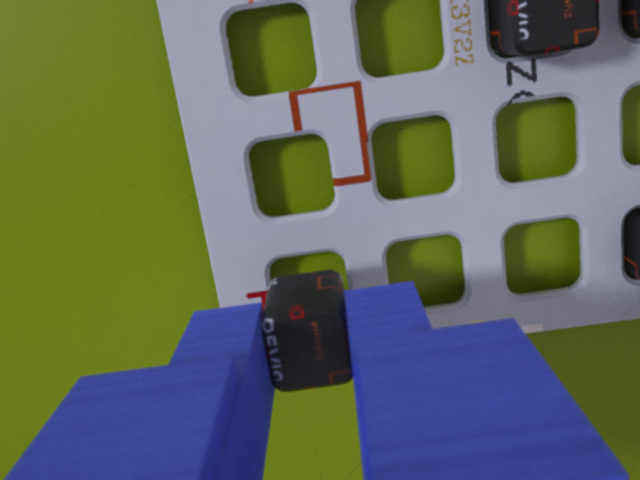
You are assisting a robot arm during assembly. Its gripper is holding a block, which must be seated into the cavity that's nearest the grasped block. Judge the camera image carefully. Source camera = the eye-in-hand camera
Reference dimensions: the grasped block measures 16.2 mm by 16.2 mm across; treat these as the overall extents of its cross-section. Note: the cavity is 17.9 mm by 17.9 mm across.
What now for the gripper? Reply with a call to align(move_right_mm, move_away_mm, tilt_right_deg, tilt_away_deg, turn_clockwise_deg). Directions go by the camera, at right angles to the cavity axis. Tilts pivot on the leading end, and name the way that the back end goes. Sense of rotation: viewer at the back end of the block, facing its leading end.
align(0.2, 0.9, -1, 0, 0)
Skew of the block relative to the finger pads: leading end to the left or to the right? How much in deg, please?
Left, 1°
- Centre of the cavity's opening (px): (310, 291)
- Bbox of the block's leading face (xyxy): [271, 271, 345, 340]
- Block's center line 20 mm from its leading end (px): (308, 347)
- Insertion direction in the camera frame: [0.00, -0.29, 0.96]
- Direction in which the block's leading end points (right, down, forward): [-0.01, -0.29, 0.96]
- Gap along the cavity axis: 11 mm
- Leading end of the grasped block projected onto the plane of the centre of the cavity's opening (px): (309, 288)
